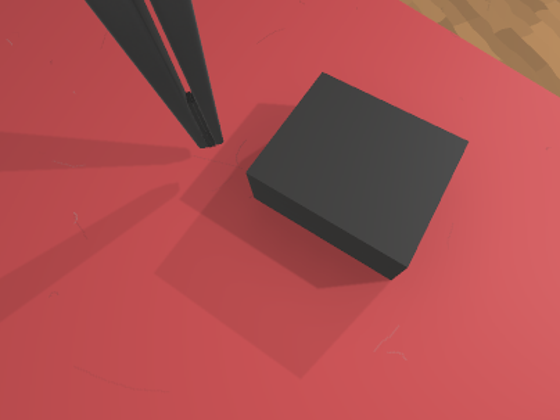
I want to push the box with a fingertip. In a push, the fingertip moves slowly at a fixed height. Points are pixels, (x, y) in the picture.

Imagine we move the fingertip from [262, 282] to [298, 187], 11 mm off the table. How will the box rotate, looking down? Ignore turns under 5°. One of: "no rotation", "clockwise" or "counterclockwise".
clockwise
